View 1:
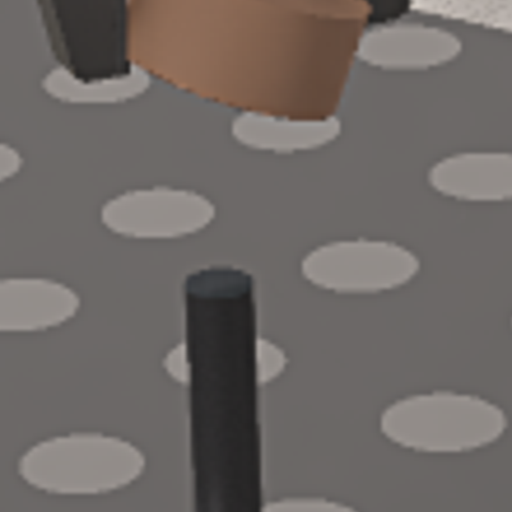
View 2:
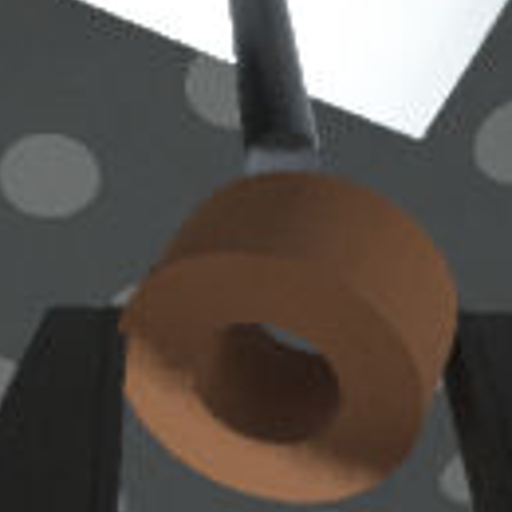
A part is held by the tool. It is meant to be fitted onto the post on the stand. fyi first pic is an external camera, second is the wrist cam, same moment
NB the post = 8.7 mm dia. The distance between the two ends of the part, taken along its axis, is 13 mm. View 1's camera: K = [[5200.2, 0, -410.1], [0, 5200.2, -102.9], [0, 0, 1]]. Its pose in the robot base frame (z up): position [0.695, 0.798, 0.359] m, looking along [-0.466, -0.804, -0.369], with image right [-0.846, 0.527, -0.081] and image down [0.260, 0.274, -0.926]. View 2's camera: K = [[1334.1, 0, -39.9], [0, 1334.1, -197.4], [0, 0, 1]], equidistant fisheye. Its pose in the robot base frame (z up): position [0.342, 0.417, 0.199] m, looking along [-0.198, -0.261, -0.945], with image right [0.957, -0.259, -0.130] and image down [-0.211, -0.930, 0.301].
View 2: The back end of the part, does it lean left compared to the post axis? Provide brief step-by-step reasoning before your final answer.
Leading end at (311,296)
10 mm back along its center line: (277,361)
If it were straight, that would be at (321,365)
The difference has a component of 43.1 px left
At about 11.42 px/mm, that's 43.1 / 11.42 = 3.8 mm
Its back end leans asin(3.8 / 10) = 22° that way, so its leading end points right
Answer: Yes
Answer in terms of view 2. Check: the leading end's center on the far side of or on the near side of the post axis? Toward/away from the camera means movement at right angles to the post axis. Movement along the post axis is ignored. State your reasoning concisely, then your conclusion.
View 2: leading end at (311,296), post at (283,162)
View 1: leading end at (224,76), post at (219,283)
Let g be the gap along the axis, d the offset away from view 2's camera, and s the offset to the right in view 2
s ≈ 0.9 mm
In view 2 it looks 13.1 mm out along the axis: 0.55 g + 0.83 d = 13.1
In view 1 it looks 25.0 mm out along the axis: 0.9 g + 0.36 d - 0.26 s = 25.0
Solving: g = 29.6 mm, d = -3.8 mm
Answer: Near side
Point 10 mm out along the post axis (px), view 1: (216,210)
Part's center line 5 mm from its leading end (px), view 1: (237,39)
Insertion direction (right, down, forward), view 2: [0.13, -0.30, 0.94]
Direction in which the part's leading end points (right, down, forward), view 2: [0.50, -0.28, 0.82]
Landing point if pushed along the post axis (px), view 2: (286,132)
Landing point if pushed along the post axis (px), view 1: (232,296)
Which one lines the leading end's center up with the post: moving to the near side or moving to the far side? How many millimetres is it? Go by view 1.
3.7 mm to the far side
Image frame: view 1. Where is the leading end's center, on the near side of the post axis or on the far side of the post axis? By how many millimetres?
3.7 mm to the near side
